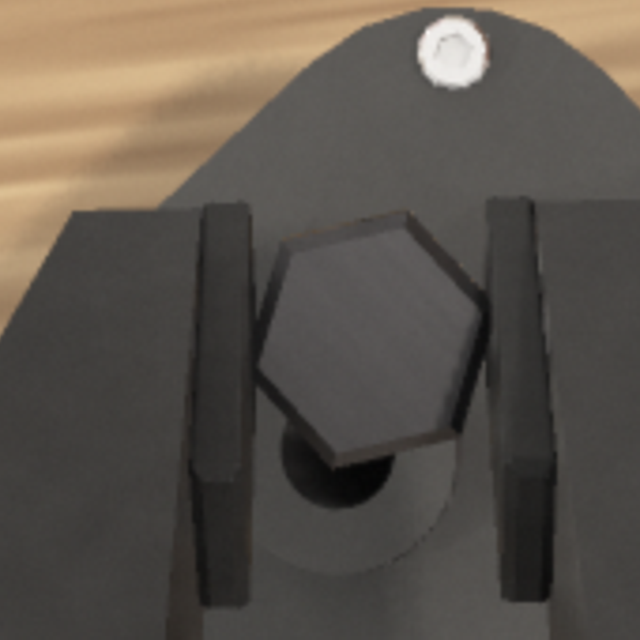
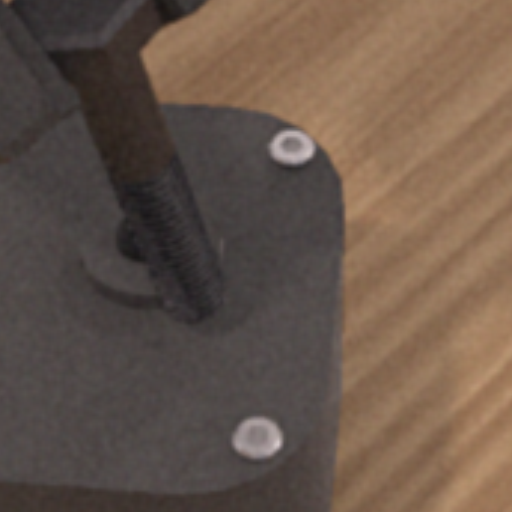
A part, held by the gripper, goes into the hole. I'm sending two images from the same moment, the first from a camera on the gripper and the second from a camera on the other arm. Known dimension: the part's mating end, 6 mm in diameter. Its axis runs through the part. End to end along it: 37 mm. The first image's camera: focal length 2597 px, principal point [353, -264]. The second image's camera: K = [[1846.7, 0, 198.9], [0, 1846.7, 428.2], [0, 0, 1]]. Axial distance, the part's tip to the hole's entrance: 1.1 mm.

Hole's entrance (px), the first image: [337, 449]
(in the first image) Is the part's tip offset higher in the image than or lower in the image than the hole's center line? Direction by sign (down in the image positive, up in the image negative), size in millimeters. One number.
-8.7
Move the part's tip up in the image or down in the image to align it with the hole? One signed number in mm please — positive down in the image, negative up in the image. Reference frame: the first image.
+8.7
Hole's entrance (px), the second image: [149, 235]
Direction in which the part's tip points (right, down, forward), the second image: [0.23, 0.51, 0.83]
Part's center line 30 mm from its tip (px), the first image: [370, 326]
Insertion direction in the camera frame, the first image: [0.14, 0.26, 0.96]
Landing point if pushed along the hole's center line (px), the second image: [196, 305]
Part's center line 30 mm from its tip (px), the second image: [102, 64]
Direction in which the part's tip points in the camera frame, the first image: [0.00, 0.15, 0.99]
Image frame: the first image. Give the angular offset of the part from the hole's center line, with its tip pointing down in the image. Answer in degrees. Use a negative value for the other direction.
-6
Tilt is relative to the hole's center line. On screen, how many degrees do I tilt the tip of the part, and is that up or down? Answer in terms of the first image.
6°, down
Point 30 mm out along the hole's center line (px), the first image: [240, 453]
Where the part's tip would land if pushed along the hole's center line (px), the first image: [371, 286]
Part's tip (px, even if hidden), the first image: [369, 285]
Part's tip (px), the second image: [195, 297]
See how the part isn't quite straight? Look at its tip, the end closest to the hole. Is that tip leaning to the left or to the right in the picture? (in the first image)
Left
